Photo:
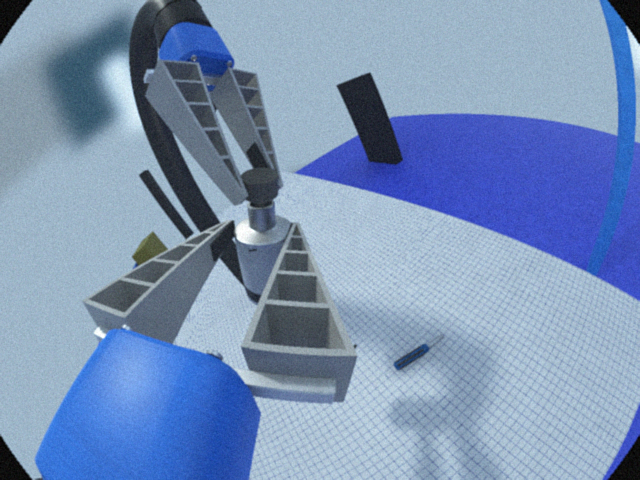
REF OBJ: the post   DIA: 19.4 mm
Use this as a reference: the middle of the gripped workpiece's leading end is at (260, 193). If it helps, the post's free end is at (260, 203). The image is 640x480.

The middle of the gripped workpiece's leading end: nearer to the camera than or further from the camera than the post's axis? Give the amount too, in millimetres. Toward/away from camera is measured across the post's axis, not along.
5.4 mm nearer
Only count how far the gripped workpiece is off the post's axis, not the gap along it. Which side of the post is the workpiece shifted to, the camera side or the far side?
The camera side, 5.4 mm.
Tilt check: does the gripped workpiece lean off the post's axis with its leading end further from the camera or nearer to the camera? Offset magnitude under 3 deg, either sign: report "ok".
Further
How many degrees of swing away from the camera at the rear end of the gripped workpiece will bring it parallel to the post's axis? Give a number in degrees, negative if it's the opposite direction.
8
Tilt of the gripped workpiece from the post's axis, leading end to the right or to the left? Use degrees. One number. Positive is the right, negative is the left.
-1
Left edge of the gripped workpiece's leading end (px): (242, 195)
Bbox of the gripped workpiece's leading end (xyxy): [242, 185, 278, 203]
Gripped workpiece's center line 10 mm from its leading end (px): (259, 180)
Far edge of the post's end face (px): (260, 197)
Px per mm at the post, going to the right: 1.4
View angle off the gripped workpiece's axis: 60 deg
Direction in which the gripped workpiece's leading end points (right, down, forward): [-0.09, 0.75, 0.66]
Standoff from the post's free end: 9.2 mm
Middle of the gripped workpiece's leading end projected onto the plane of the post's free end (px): (261, 206)
